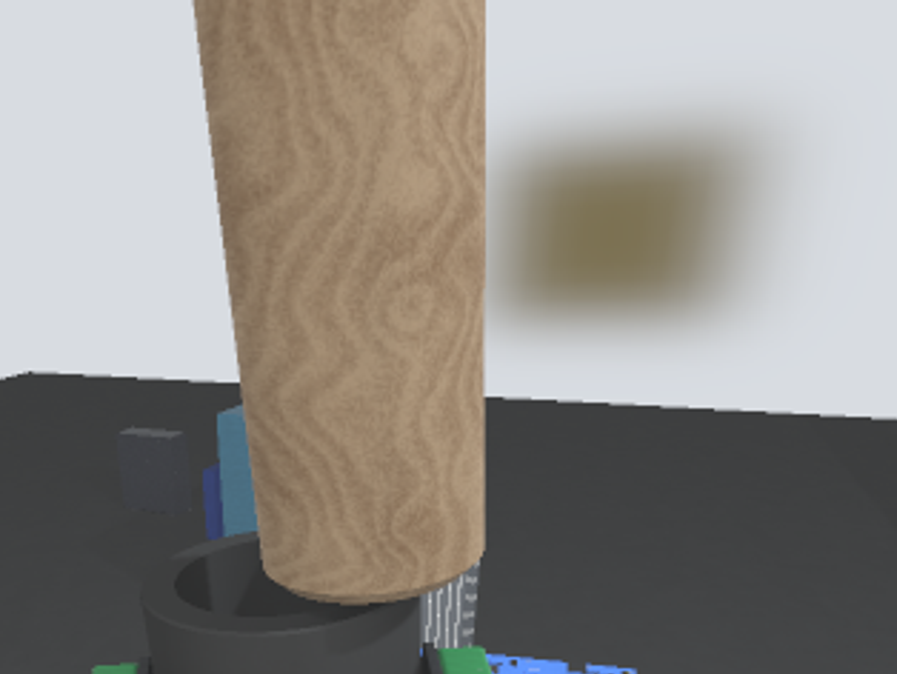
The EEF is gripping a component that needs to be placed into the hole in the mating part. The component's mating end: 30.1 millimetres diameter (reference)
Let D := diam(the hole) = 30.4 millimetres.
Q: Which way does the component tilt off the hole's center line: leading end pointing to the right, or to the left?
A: Right
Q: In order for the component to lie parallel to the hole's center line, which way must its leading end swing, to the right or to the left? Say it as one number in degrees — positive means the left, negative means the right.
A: 2
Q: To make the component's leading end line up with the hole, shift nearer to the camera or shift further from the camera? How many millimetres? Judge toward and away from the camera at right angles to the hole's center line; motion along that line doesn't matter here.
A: Further, 3 mm
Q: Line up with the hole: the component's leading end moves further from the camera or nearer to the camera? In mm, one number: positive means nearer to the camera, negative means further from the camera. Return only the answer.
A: -3
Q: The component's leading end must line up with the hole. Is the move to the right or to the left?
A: Left
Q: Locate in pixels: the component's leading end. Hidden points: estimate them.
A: [371, 565]
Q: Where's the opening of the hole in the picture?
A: [278, 572]
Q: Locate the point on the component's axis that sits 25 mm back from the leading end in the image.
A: [360, 379]
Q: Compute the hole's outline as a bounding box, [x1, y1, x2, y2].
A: [174, 536, 383, 616]
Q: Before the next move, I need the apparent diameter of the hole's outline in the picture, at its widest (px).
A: 209 px
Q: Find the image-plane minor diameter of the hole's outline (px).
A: 78 px
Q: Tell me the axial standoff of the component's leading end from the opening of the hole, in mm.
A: 1 mm
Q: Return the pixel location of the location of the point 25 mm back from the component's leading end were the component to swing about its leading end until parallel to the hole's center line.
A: [366, 378]
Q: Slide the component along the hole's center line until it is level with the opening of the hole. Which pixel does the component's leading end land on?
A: [372, 574]
